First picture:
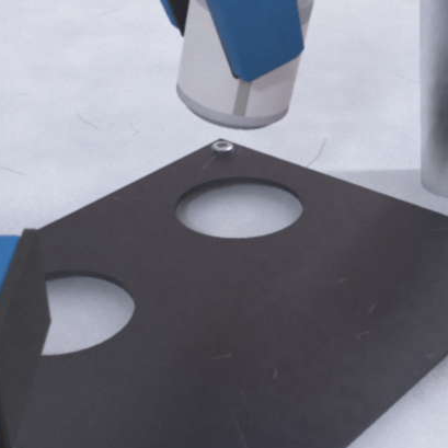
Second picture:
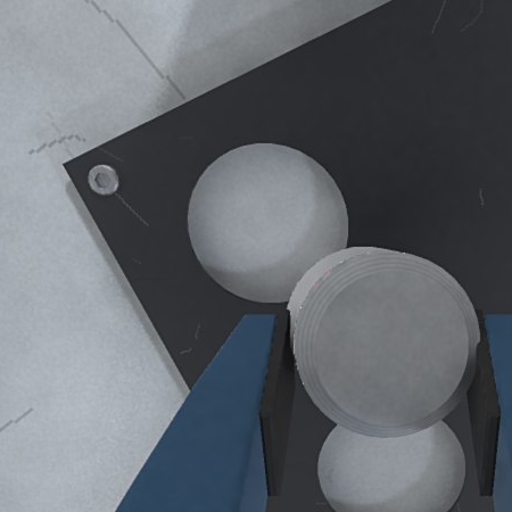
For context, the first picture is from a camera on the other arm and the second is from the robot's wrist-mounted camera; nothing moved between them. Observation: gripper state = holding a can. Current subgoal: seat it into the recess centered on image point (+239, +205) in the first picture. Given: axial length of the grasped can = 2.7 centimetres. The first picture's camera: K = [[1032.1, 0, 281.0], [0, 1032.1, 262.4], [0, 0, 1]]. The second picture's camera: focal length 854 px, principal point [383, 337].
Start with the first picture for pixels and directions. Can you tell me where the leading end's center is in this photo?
[230, 106]
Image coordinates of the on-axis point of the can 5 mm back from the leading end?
[235, 83]
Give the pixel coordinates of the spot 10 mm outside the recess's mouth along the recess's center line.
[237, 165]
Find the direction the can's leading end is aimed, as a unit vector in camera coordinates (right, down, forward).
[-0.20, 0.79, 0.57]
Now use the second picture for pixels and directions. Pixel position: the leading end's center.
[360, 322]
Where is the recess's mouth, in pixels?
[267, 226]
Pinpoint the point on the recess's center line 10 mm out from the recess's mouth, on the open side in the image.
[259, 236]
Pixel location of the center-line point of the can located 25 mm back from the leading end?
[390, 346]
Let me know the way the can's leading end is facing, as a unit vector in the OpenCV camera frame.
[-0.16, -0.13, 0.98]
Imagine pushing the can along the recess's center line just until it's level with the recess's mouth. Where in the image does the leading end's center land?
[365, 273]
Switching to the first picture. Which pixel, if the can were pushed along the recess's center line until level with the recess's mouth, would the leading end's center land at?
[235, 249]
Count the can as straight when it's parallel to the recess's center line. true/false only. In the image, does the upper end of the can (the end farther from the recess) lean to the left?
false
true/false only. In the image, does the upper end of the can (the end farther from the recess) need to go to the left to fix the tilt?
true
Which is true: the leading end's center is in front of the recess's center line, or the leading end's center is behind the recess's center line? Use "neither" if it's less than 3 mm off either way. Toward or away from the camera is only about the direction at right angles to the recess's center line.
In front
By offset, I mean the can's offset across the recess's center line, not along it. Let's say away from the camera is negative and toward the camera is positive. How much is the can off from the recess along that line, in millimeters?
+19.3 mm
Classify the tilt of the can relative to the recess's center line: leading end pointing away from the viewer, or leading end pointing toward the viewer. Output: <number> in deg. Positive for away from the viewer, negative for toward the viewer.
+5
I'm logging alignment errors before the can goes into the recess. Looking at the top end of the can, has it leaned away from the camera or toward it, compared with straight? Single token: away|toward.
toward
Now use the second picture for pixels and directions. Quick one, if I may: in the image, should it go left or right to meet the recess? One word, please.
left
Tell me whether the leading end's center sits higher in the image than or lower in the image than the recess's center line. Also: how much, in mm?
Lower, 8.6 mm
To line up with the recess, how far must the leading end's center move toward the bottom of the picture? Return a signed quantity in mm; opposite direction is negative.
-8.6
